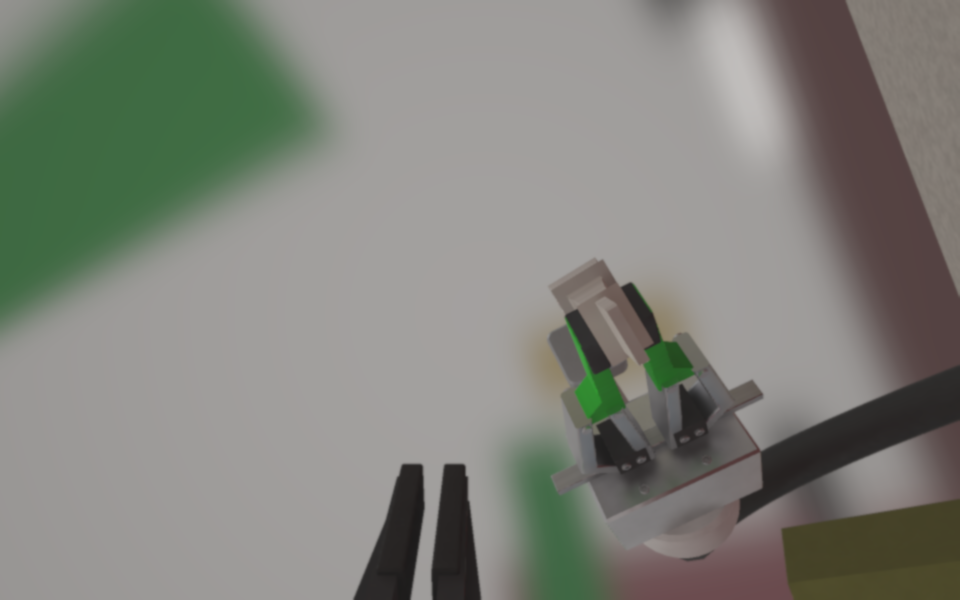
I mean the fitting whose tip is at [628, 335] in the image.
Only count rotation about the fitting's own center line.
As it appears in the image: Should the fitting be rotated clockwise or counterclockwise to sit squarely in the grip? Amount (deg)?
4.3° clockwise

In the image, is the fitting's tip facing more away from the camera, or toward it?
toward

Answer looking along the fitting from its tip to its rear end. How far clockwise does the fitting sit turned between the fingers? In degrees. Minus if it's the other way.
-4.3

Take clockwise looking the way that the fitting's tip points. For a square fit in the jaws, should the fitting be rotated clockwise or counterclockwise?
counterclockwise

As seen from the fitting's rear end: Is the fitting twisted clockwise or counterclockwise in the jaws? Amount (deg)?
4.3° clockwise
